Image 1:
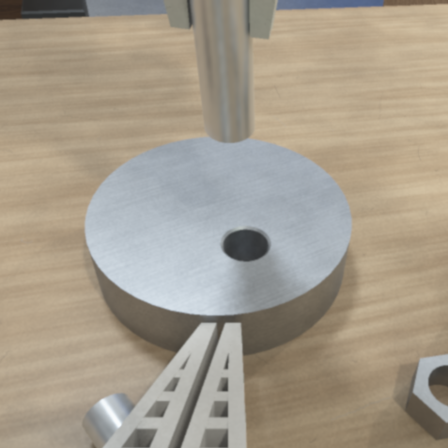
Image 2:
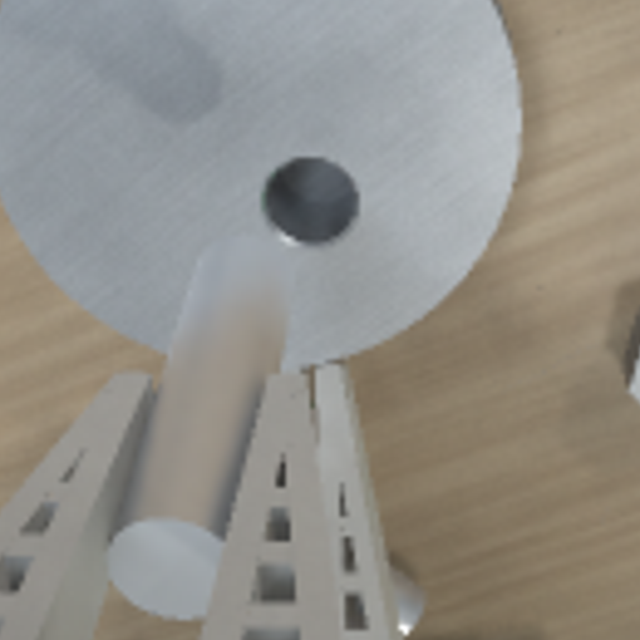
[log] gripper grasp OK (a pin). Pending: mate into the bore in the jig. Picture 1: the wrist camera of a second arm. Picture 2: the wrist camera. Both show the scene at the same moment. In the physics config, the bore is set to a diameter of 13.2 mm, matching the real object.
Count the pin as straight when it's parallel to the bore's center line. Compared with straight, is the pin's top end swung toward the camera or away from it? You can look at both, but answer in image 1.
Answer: The top end is swung toward the camera.
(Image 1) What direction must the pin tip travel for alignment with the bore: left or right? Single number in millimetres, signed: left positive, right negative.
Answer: -3.7
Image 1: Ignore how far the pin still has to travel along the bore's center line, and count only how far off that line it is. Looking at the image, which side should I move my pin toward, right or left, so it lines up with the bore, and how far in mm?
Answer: Right, 3.7 mm
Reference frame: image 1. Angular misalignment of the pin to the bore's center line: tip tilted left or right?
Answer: Right
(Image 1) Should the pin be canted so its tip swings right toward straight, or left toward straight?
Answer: Left
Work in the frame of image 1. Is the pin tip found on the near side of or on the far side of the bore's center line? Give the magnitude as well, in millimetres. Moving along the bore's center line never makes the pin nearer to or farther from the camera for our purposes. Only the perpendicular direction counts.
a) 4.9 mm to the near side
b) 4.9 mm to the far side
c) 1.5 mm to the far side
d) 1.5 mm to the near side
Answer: b
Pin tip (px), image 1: (229, 126)
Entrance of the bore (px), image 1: (245, 243)
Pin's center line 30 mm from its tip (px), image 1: (221, 8)
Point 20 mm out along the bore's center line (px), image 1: (245, 189)
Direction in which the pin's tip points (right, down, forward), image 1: [-0.07, 0.59, 0.80]
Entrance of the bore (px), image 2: (310, 203)
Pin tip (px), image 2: (245, 279)
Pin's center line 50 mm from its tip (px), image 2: (176, 555)
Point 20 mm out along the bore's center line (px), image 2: (297, 258)
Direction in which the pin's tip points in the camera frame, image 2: [0.01, -0.49, 0.87]
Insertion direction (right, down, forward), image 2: [0.00, -0.39, 0.92]
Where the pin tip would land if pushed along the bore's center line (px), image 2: (278, 177)
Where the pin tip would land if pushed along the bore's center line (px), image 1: (232, 231)
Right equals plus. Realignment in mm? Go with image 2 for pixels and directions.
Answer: 5.6 mm
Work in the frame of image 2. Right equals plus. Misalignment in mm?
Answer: -5.6 mm
